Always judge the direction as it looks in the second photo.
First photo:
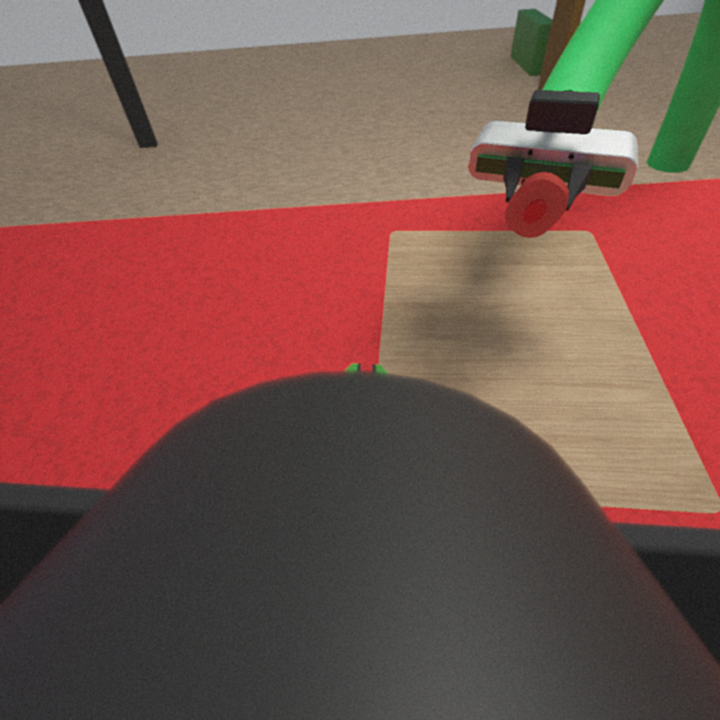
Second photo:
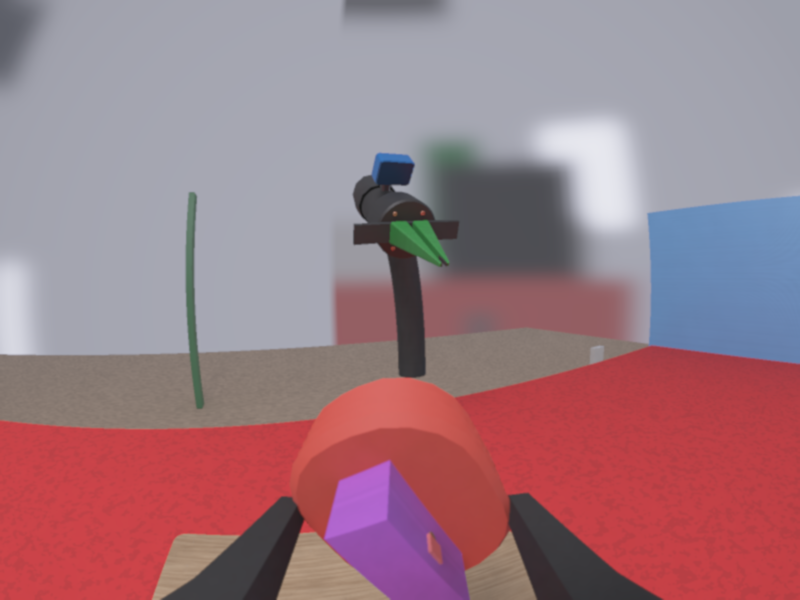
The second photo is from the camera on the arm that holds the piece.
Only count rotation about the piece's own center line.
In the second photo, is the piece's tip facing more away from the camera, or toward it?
Away
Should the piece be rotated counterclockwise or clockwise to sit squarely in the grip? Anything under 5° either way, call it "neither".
Clockwise
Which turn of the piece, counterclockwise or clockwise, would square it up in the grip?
Clockwise
